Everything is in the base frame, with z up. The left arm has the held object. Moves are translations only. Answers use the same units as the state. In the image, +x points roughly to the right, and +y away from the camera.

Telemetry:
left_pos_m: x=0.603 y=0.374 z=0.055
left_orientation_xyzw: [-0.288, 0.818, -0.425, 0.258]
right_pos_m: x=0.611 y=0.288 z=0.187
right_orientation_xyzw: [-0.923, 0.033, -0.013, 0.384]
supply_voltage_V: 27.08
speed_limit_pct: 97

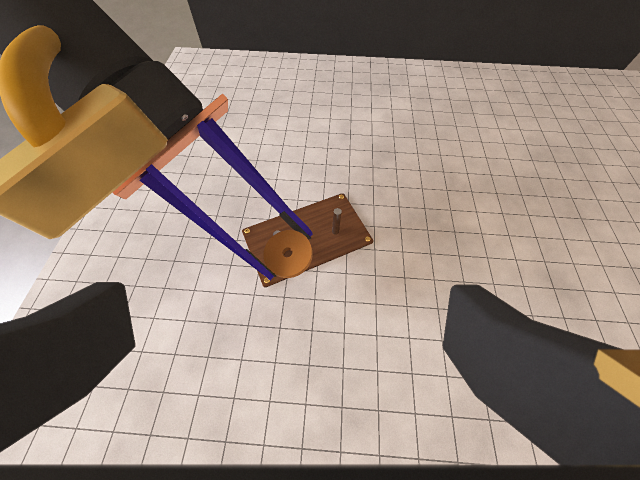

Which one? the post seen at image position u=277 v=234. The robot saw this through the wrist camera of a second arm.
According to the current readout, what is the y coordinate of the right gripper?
0.288 m

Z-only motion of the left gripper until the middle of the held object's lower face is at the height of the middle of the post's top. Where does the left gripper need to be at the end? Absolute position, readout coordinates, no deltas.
x=0.603 y=0.374 z=0.040

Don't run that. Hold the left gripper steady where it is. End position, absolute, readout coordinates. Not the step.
x=0.603 y=0.374 z=0.055

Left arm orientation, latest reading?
[-0.288, 0.818, -0.425, 0.258]
